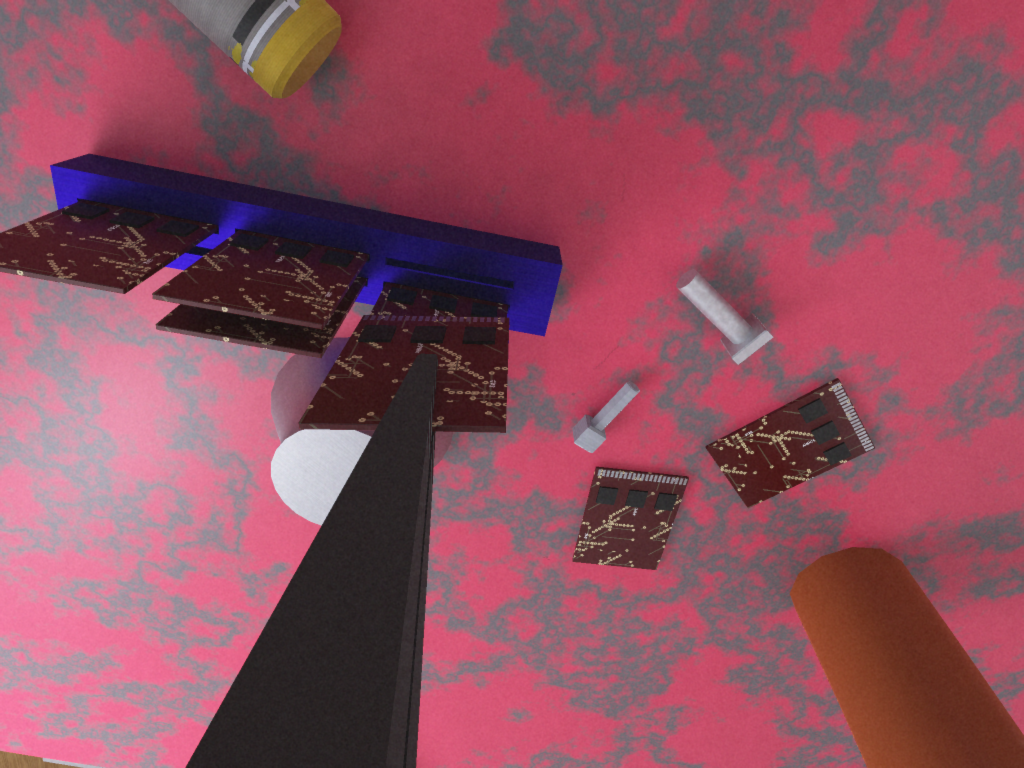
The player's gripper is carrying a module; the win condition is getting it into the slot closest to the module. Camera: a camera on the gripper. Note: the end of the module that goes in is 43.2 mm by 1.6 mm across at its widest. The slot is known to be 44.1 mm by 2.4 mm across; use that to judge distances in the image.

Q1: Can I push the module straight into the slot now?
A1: No. Tilt the module's rear end 2.4° away from the camera, pivoting on its leading end. Turn it 10.4° clockwise, as seen from its rear end. Move the module 1 mm toward the camera. Then slide it straight in.
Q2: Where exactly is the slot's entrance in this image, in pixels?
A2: (450, 273)
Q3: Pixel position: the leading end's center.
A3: (436, 318)
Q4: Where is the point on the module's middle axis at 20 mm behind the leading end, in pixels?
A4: (427, 346)
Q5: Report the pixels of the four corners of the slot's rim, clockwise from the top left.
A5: (386, 258), (513, 282), (512, 289), (386, 265)
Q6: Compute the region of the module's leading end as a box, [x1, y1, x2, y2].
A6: [364, 314, 508, 322]
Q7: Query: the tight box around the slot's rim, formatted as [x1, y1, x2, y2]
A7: [386, 258, 513, 289]
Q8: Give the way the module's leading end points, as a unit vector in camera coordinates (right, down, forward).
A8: [0.01, -0.47, 0.88]
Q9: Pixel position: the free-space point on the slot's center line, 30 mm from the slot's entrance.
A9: (440, 309)
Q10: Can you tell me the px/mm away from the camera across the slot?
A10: 2.7
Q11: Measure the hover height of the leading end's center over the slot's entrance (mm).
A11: 34 mm
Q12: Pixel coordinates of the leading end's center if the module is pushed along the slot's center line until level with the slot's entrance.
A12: (448, 277)
